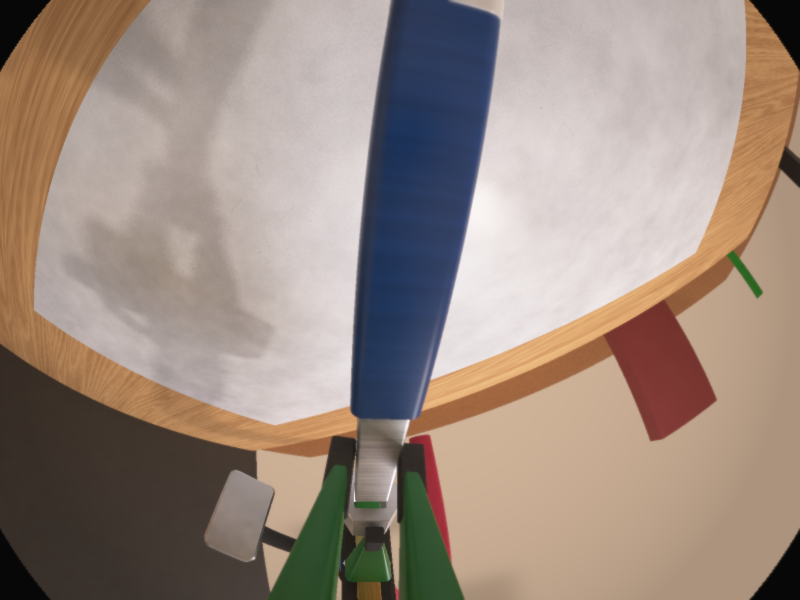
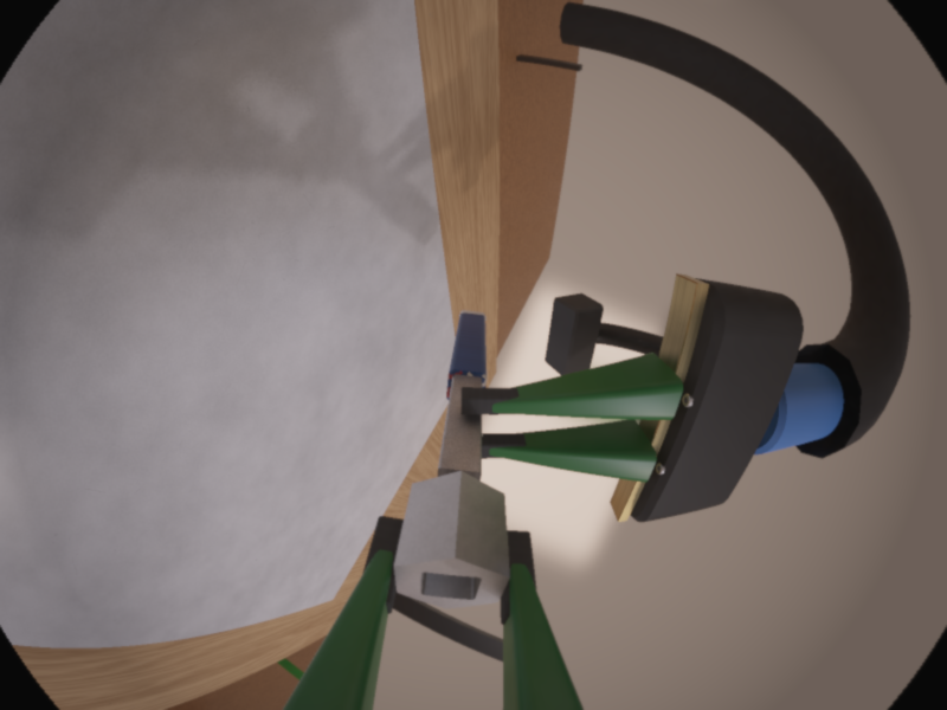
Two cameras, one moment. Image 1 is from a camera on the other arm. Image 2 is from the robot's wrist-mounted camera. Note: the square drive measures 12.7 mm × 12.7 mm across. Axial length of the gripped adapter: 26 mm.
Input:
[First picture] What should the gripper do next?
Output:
It's lined up and straight, so slide it straight on.
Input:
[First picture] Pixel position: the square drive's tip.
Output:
[371, 487]
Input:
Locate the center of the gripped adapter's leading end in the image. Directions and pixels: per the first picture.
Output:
[370, 494]
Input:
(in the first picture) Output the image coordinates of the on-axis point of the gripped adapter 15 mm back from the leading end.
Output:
[368, 506]
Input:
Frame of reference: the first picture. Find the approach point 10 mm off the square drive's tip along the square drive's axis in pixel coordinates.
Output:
[369, 496]
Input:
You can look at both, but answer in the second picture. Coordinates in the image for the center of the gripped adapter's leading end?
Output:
[456, 505]
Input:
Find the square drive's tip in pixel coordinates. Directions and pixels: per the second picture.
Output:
[458, 484]
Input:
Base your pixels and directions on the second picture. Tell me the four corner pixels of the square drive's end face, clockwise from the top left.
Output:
[437, 467], [482, 472], [476, 500], [435, 496]
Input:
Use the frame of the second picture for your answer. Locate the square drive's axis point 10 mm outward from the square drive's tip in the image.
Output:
[455, 510]
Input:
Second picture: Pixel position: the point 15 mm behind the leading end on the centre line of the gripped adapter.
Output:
[452, 549]
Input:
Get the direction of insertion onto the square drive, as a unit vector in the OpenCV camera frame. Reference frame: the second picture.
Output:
[0.02, -0.42, 0.91]
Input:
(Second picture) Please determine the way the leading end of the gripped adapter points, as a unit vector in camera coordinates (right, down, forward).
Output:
[0.02, -0.42, 0.91]
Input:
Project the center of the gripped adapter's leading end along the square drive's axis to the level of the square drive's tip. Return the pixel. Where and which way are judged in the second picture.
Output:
[458, 484]
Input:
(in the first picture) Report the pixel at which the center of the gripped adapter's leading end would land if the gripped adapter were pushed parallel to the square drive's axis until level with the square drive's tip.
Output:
[371, 487]
